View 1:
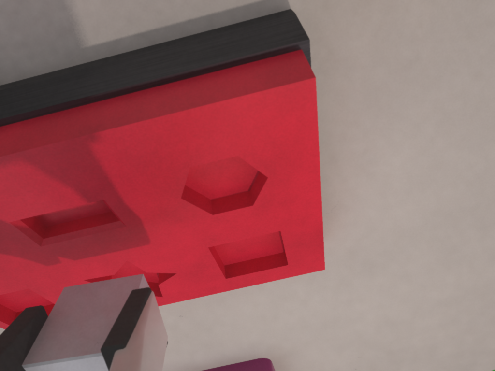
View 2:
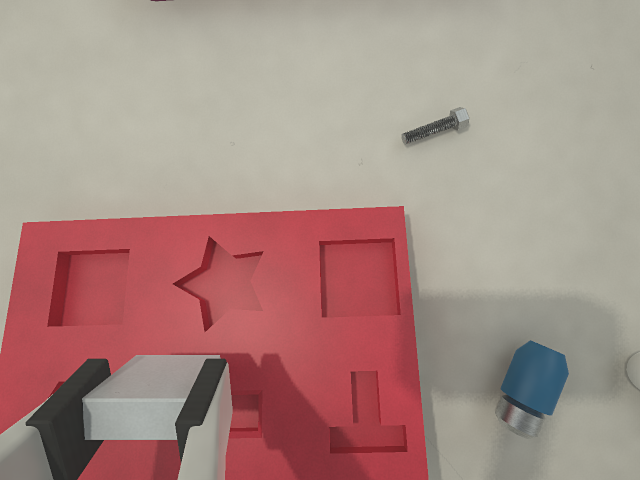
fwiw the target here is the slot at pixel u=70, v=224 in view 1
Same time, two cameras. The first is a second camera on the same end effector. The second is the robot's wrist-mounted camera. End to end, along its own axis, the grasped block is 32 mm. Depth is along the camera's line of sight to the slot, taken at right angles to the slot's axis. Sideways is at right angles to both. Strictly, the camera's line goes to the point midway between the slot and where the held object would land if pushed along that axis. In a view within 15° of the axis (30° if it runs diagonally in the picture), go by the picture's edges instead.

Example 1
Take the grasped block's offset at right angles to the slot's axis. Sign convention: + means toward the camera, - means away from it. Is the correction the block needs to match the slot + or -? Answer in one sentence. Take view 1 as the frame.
The correction is +.
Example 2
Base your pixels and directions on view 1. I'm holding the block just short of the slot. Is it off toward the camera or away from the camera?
It's off away from the camera.
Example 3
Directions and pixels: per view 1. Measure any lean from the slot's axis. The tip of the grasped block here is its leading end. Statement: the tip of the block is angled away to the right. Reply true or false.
true
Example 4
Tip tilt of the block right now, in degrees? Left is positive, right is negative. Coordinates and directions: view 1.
-12°
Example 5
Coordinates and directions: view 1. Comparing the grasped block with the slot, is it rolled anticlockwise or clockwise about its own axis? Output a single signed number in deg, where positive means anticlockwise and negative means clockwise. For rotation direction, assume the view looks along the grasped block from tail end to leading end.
-2
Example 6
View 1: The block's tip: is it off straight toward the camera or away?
Away, by 15°.
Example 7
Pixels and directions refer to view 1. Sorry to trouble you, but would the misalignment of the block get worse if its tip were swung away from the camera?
Yes
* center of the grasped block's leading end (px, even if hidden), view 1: x=110, y=290
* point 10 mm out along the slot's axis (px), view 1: x=65, y=247
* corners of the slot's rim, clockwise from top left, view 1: x=18, y=224, x=101, y=204, x=119, y=224, x=42, y=243
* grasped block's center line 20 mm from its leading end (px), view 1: x=92, y=336
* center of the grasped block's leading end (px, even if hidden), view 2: x=179, y=370
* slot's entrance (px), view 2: x=218, y=414
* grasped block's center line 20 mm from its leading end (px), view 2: x=155, y=398
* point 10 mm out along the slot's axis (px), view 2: x=209, y=420
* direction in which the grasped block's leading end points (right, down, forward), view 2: [0.00, -0.09, 1.00]
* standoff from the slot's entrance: 0.0207 m
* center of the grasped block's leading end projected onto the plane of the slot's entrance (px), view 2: x=199, y=365
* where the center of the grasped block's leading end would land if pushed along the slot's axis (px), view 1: x=116, y=244
